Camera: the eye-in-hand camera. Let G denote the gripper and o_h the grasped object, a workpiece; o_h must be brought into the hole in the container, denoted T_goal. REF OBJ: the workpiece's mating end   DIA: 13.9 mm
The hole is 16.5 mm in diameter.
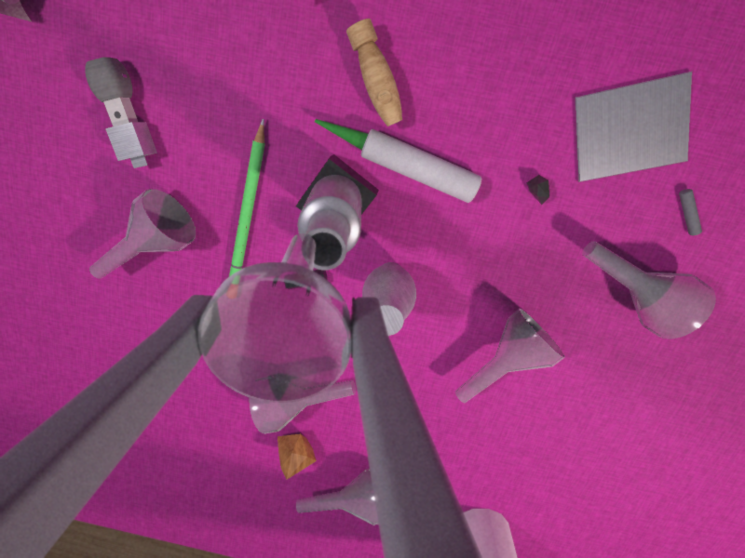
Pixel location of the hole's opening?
(323, 249)
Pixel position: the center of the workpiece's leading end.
(303, 245)
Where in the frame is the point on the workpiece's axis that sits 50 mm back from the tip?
(287, 300)
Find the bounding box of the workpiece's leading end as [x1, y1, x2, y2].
[290, 233, 315, 256]
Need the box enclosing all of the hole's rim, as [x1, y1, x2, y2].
[305, 232, 342, 266]
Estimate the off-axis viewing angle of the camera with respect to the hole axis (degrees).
21°
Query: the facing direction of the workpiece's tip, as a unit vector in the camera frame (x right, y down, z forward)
[-0.02, -0.46, 0.89]
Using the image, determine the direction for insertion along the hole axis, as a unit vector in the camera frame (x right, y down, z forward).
[0.01, -0.43, 0.90]
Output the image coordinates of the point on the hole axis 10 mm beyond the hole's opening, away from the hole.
(321, 257)
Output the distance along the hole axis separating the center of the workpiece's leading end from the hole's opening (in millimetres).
0.4 mm
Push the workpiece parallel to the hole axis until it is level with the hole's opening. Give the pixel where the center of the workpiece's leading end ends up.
(303, 244)
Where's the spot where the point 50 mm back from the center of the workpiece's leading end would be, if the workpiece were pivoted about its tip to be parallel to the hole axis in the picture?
(283, 295)
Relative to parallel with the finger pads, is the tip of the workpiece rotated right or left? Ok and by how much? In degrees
left, 1°
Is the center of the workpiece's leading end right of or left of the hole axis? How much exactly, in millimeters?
left, 9.4 mm
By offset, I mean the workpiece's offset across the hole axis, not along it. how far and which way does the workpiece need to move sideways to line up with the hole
9.4 mm right
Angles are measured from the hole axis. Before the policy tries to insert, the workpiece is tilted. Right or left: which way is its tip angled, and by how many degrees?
Left, 2 degrees
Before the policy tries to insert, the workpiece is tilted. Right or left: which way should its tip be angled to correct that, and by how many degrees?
Right, 2 degrees
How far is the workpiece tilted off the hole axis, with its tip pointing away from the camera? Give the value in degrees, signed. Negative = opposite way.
-2
